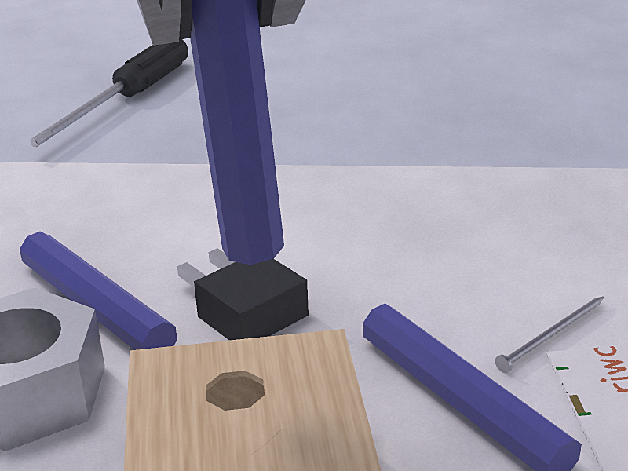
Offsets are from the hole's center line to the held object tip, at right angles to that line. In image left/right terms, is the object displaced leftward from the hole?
No
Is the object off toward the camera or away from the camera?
toward the camera
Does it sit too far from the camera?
No.
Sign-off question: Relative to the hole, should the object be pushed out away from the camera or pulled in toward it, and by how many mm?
Out away from the camera, 8 mm
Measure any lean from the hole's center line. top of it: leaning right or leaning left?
left
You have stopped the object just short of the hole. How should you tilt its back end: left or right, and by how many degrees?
Right, 3°
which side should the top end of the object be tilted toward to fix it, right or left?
right
